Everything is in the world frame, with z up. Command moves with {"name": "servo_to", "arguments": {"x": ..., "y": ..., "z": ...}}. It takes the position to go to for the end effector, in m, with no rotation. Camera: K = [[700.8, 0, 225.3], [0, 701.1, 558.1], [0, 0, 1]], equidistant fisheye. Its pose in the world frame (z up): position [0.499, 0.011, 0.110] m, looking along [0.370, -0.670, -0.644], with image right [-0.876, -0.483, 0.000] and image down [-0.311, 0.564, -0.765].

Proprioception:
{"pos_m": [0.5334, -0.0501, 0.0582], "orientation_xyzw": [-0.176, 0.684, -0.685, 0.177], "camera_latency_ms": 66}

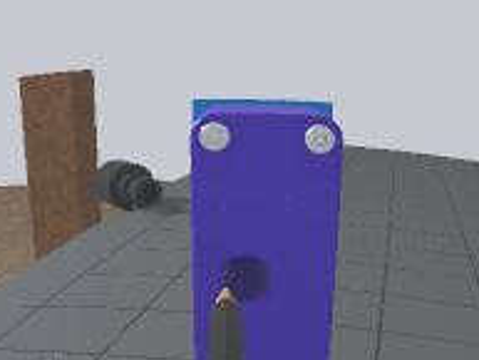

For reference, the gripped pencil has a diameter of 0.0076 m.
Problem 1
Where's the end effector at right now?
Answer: [0.5334, -0.0501, 0.0582]
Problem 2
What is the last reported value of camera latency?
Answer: 66 ms
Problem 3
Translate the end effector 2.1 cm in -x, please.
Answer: {"name": "servo_to", "arguments": {"x": 0.5124, "y": -0.0501, "z": 0.0582}}
